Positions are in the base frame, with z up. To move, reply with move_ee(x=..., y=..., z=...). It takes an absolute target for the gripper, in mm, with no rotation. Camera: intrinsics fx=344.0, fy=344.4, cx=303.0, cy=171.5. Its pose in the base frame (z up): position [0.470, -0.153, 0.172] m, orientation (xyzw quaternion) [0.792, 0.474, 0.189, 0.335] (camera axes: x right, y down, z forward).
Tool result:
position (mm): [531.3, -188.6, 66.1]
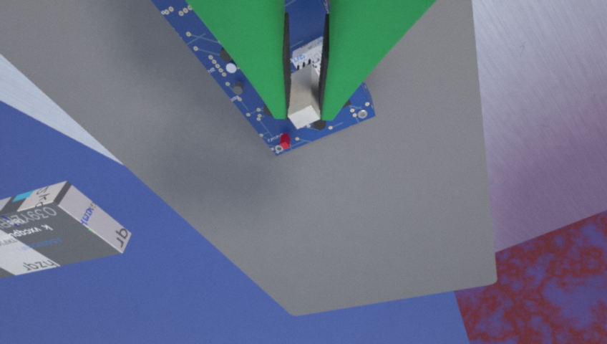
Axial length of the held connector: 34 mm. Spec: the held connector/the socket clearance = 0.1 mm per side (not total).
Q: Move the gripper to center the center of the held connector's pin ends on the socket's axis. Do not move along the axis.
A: move_ee(x=541.7, y=-189.9, z=66.1)
